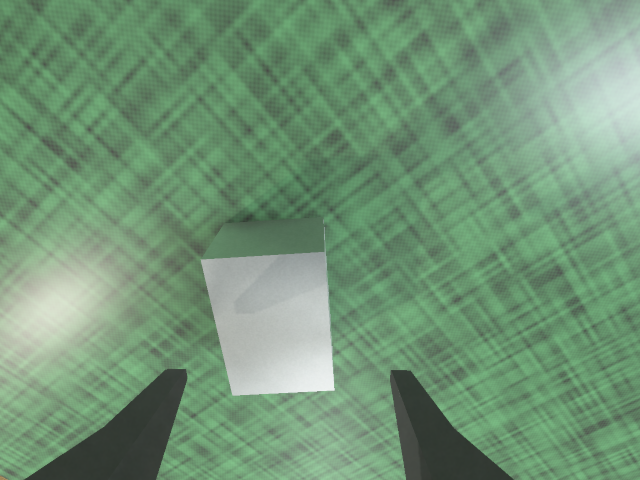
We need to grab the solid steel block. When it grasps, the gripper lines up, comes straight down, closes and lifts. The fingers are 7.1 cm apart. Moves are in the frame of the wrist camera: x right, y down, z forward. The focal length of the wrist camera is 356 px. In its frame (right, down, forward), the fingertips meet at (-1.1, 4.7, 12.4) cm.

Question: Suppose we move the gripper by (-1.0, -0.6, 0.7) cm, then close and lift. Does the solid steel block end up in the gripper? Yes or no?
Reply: No

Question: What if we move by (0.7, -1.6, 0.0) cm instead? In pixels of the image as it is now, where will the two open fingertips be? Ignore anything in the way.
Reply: (205, 326) and (409, 327)

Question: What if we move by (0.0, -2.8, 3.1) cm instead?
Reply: (213, 283) and (376, 284)

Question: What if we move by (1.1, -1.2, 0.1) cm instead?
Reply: (218, 337) and (419, 338)

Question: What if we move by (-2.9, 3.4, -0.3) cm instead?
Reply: (96, 476) and (306, 477)
